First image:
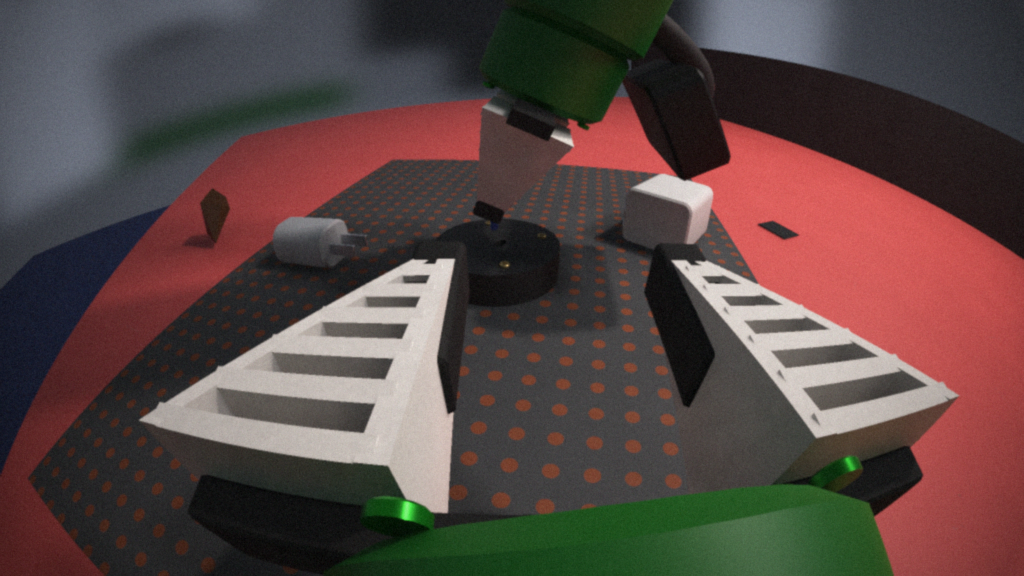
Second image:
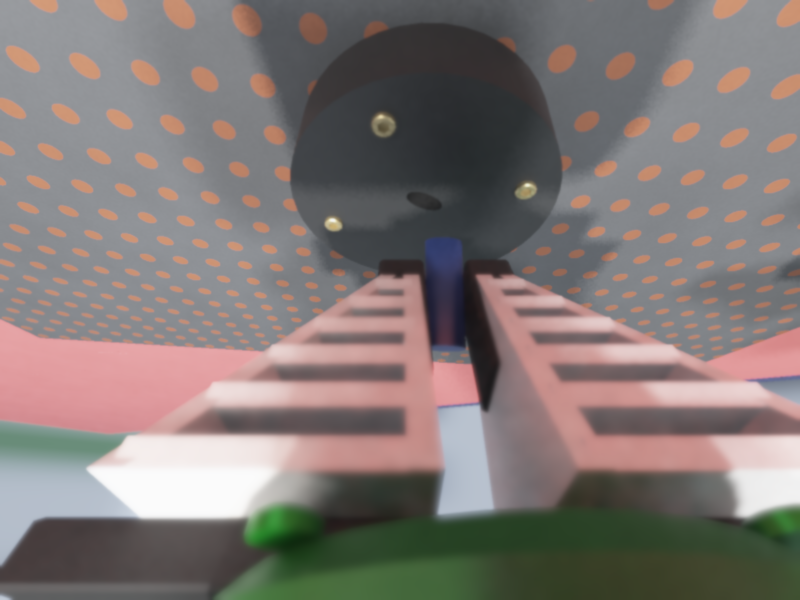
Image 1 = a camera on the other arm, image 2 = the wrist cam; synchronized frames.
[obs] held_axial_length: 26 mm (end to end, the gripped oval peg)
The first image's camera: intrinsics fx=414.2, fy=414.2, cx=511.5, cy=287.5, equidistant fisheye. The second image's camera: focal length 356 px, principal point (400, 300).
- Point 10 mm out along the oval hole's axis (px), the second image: (424, 234)
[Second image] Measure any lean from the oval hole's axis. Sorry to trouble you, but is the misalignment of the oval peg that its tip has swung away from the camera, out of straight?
No
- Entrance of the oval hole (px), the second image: (424, 201)
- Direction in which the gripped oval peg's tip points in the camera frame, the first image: [0.04, 0.85, 0.52]
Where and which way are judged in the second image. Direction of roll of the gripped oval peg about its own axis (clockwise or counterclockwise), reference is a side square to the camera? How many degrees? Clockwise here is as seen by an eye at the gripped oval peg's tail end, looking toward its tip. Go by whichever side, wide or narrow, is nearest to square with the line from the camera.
7 degrees clockwise
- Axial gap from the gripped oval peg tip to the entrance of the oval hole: 10.7 mm
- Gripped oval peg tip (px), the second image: (443, 242)
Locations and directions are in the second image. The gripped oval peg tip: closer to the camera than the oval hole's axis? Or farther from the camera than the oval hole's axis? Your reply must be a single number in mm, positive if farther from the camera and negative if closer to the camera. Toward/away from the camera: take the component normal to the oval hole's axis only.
2.2
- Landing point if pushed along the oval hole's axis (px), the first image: (495, 247)
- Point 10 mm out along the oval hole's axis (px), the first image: (499, 224)
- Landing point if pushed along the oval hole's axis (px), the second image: (442, 207)
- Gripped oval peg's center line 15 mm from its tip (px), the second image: (444, 300)
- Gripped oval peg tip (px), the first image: (494, 227)
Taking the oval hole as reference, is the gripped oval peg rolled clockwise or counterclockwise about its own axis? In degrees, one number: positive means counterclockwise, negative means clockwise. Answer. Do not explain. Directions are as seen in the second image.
26
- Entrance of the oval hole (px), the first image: (499, 243)
